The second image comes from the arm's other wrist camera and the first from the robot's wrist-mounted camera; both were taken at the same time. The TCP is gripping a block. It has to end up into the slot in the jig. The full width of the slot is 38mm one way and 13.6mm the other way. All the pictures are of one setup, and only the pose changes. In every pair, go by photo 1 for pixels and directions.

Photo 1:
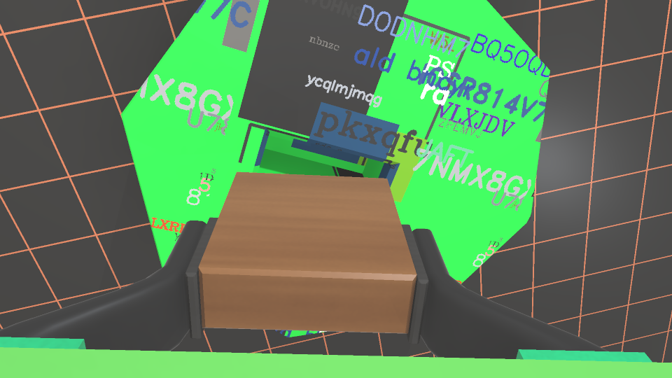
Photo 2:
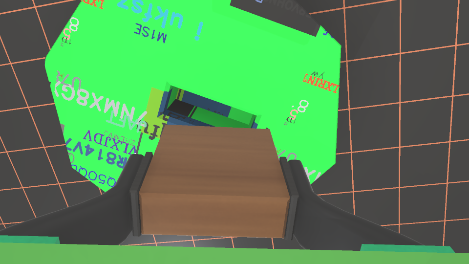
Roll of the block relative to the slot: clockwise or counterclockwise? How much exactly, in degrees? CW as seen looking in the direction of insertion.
15.3° counterclockwise
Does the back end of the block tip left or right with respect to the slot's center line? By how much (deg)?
6.2° left
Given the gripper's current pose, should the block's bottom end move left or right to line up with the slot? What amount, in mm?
6 mm right
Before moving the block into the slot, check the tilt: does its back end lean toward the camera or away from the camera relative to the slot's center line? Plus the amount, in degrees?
3.5° toward

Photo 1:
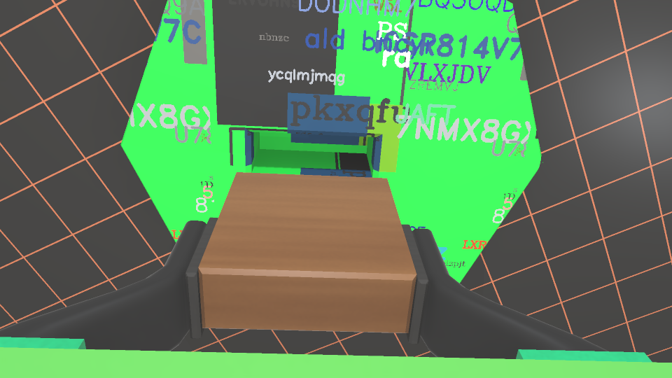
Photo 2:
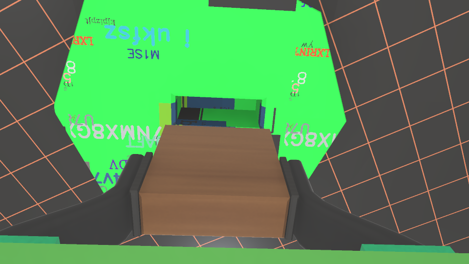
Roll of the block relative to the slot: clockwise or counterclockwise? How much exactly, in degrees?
0.0°
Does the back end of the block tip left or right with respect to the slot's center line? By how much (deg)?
0.0°
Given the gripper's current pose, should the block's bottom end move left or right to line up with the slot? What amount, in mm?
0 mm
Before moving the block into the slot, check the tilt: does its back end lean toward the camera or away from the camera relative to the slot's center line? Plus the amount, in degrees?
0.0°
